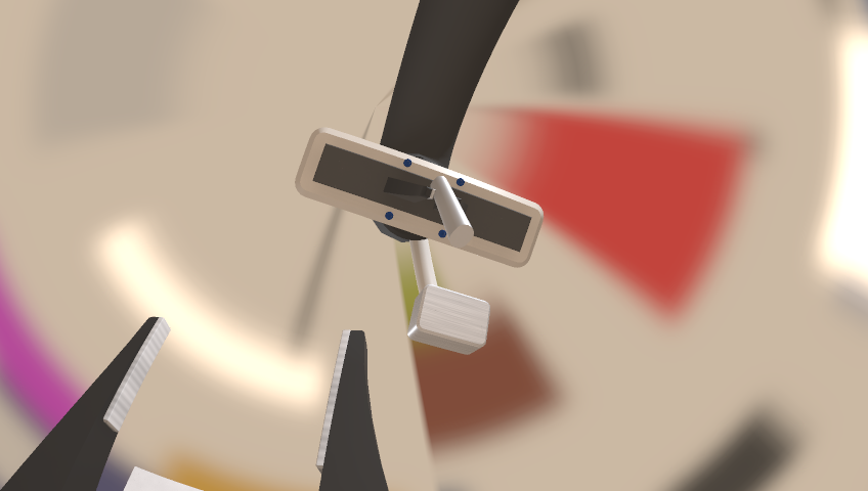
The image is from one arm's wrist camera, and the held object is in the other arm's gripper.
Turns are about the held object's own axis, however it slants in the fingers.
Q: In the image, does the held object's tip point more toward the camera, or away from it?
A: Toward

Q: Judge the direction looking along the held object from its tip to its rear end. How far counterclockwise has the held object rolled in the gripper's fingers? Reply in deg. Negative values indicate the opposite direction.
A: -20

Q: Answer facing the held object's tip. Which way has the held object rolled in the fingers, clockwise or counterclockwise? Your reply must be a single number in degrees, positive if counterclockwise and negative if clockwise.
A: -20

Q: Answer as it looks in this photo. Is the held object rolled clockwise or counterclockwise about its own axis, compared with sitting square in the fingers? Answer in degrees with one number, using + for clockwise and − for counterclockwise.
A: 20

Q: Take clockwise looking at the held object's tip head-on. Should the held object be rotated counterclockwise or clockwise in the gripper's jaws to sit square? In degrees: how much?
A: Counterclockwise, 20 deg
